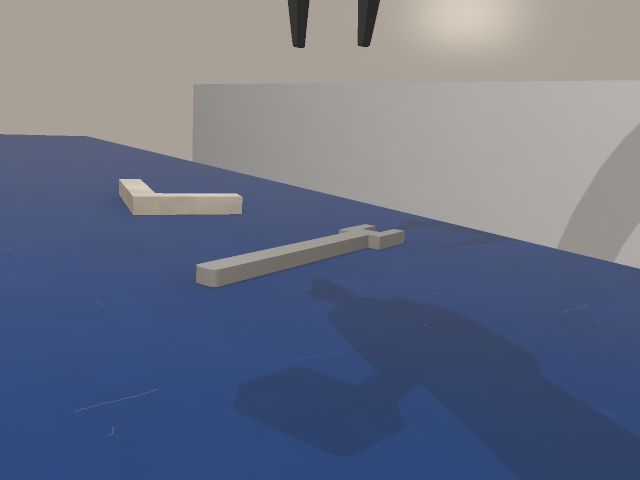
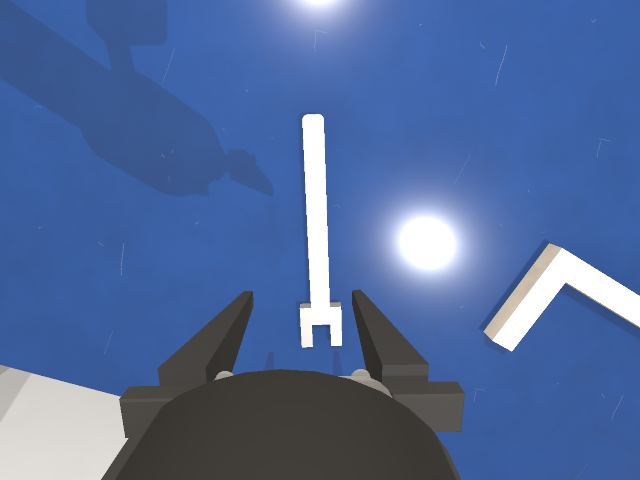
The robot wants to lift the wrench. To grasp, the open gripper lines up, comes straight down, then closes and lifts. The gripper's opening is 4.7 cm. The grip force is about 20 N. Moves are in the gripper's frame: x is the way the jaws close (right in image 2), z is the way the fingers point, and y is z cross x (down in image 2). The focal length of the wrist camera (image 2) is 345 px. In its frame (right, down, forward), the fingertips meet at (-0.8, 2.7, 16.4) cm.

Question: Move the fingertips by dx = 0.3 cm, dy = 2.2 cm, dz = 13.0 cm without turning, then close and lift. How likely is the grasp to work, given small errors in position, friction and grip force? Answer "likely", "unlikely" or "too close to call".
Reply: too close to call

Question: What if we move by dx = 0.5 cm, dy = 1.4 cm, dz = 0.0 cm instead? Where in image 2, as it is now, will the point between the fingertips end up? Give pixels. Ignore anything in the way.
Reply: (313, 324)

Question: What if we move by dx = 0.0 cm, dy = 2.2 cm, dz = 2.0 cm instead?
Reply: (304, 321)

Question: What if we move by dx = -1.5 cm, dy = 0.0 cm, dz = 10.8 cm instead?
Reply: (287, 243)

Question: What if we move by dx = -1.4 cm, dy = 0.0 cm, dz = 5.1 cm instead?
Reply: (283, 265)
